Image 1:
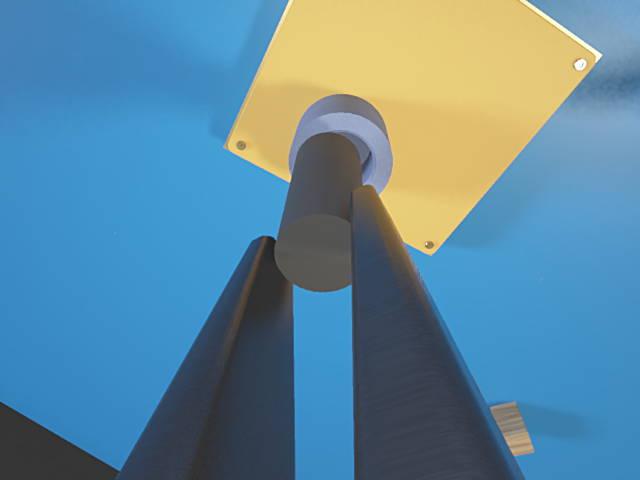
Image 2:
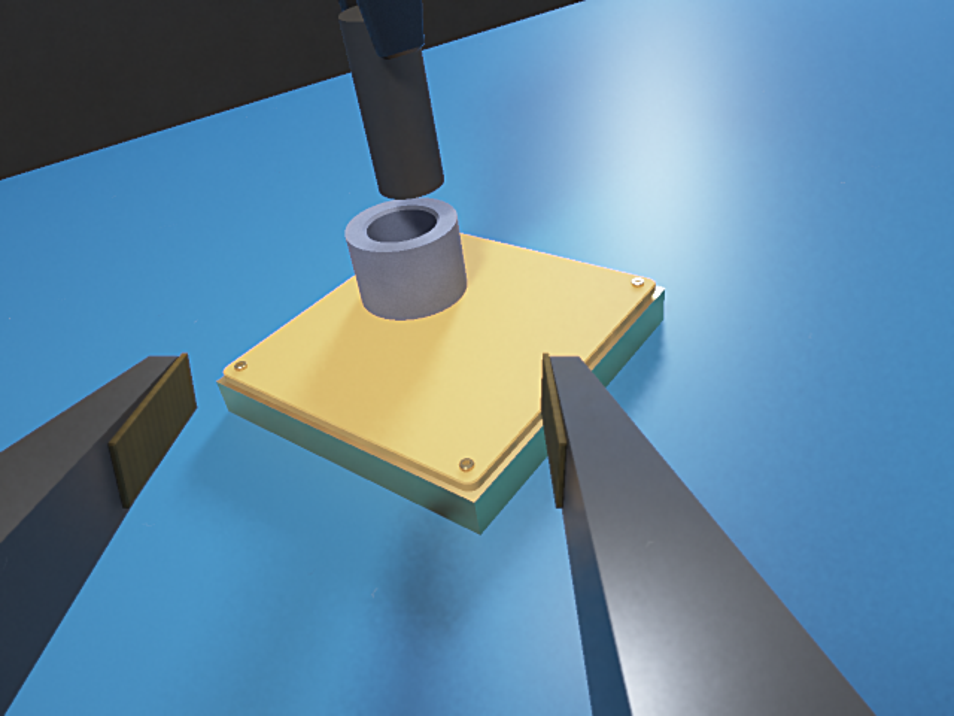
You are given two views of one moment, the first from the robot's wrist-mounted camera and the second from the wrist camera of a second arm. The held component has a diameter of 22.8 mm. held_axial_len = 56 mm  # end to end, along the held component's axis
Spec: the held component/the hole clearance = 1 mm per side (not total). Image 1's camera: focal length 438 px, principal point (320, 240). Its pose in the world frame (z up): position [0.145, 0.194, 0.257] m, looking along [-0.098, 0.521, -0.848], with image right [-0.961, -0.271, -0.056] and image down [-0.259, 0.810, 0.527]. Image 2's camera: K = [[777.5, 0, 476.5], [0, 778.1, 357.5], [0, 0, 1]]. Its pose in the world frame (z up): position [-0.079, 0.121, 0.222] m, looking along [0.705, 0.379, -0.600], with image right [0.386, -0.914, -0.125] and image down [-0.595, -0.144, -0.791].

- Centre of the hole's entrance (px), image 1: (340, 164)
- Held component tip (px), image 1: (328, 163)
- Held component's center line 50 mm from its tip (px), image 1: (322, 241)
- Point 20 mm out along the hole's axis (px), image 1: (339, 187)
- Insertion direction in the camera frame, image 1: [0.06, -0.53, 0.85]
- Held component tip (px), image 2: (411, 184)
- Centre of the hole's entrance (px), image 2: (400, 223)
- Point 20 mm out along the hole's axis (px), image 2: (389, 169)
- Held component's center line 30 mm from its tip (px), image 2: (393, 97)
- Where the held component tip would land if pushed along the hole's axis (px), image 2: (417, 216)
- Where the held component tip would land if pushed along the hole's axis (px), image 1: (329, 151)
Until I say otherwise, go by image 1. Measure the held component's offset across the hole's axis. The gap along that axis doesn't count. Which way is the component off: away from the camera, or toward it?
toward
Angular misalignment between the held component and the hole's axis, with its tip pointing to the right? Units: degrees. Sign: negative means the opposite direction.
-1
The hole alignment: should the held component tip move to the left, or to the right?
Right
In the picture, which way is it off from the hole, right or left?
left
